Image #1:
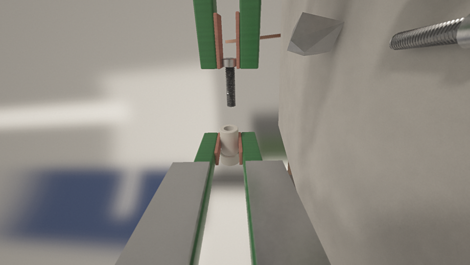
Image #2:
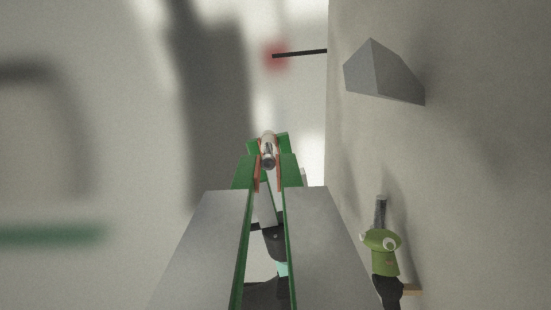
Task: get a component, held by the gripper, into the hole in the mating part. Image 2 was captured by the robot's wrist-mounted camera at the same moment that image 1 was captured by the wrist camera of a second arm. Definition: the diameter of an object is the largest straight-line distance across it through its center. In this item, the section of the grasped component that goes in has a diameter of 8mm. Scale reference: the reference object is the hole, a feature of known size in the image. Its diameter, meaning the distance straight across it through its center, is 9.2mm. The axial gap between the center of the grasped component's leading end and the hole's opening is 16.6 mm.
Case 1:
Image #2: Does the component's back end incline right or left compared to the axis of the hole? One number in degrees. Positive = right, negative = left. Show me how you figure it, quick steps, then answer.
Leading end at [268, 145]
30 mm back along its center line: [268, 159]
If it were straight, that would be at [267, 159]
The difference has a component of 0.2 px right
At about 1.23 px/mm, that's 0.2 / 1.23 = 0.2 mm
Its back end leans asin(0.2 / 30) = 0° that way
Answer: 0

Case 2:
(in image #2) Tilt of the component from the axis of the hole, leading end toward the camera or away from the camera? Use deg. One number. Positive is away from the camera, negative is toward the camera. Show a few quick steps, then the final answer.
Leading end at [268, 145]
30 mm back along its center line: [268, 159]
If it were straight, that would be at [267, 159]
The difference has a component of 0.0 px away from the camera
At about 1.1 px/mm, that's 0.0 / 1.1 = 0.0 mm
Its back end leans asin(0.0 / 30) = 0° that way
Answer: 0

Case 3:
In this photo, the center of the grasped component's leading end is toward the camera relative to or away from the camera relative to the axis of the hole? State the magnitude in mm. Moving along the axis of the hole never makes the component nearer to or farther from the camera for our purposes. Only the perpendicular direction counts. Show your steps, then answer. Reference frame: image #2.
Image #2: leading end at [268, 145], hole at [268, 148]
Image #1: leading end at [231, 105], hole at [228, 128]
Let g be the gap along the axis, d the offset away from image #2's camera, and s the offset to the right in image #2
s ≈ -0.1 mm
In image #2 it looks -3.1 mm out along the axis: 0.4 g + 0.92 d = -3.1
In image #1 it looks 19.4 mm out along the axis: 0.89 g - 0.43 d - 0.13 s = 19.4
Solving: g = 16.7 mm, d = -10.6 mm
Answer: toward, 10.6 mm

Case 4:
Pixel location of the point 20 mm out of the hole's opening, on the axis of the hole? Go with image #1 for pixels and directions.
[227, 106]

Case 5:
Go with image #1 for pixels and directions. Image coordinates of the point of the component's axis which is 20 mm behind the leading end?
[230, 82]

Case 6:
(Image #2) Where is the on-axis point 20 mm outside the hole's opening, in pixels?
[268, 156]

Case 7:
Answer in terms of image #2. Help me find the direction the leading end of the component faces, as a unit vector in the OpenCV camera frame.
[-0.03, -0.43, 0.90]

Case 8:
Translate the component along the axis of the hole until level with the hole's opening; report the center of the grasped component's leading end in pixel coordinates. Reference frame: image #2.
[268, 139]

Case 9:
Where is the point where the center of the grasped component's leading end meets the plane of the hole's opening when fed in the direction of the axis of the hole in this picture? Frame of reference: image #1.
[231, 123]
